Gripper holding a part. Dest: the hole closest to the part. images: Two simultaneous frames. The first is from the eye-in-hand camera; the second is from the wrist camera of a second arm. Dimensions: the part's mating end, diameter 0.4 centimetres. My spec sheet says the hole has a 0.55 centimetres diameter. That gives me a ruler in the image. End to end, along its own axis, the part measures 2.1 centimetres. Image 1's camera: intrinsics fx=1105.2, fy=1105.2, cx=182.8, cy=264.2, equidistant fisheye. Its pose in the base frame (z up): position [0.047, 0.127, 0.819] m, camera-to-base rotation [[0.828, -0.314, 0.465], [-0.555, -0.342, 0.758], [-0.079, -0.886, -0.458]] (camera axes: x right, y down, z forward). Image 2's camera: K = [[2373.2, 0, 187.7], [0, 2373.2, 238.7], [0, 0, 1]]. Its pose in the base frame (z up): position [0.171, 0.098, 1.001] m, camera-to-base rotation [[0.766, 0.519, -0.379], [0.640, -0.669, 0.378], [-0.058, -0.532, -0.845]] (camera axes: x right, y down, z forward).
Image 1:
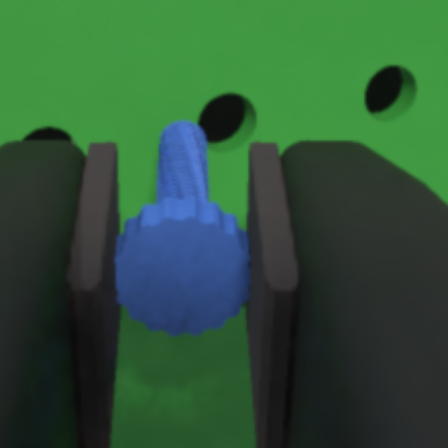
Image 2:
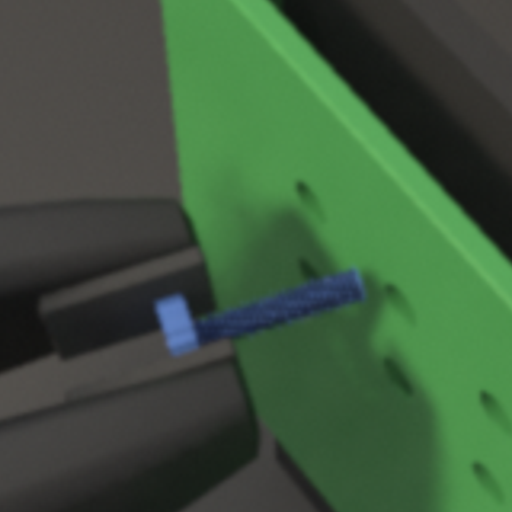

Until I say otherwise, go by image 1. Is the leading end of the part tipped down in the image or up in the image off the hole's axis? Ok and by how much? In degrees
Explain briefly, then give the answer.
Leading end at (182, 141)
20 mm back along its center line: (182, 269)
If it were straight, that would be at (274, 234)
The difference has a component of 29.4 px down in the image
At about 13.35 px/mm, that's 29.4 / 13.35 = 2.2 mm
Its tail end leans asin(2.2 / 20) = 6° that way, so its leading end points up in the image
Answer: 6° up
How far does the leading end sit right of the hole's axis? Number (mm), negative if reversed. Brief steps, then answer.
Leading end at (182, 141), hole at (227, 123)
Gap along the axis ≈ 1.8 mm
Pushed straight in, it lands at (176, 134)
Its miss has a component of 51.5 px left
Scale that way ≈ 11.11 px/mm
Offset = 51.5 / 11.11 = 4.6 mm
Answer: -4.6
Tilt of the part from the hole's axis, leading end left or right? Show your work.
Leading end at (182, 141)
20 mm back along its center line: (182, 269)
If it were straight, that would be at (274, 234)
The difference has a component of 86.8 px left
At about 13.96 px/mm, that's 86.8 / 13.96 = 6.2 mm
Its tail end leans asin(6.2 / 20) = 18° that way, so its leading end points right
Answer: Right
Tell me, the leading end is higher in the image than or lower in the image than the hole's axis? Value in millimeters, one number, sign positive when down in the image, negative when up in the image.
0.5
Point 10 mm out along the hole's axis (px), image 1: (271, 162)
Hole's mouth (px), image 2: (400, 305)
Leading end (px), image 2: (360, 283)
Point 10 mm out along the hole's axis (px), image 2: (323, 354)
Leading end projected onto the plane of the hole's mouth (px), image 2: (373, 275)
